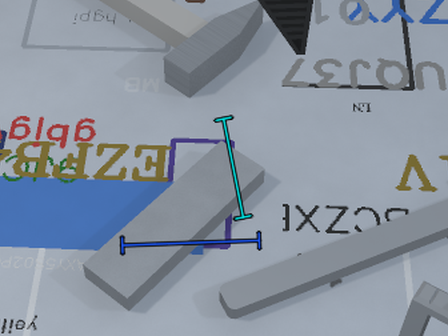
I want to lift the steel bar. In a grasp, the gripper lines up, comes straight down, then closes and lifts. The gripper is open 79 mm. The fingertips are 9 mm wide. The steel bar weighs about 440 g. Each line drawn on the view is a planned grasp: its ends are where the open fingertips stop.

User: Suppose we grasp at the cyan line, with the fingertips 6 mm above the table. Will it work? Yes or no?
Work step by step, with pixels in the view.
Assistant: Open fingertips: (223, 118) and (243, 217)
Way in: clear.
The fingers overlap it by 8 mm from their tips.
They meet a corner or a slope.
That's too steep for friction to hold.
Answer: No
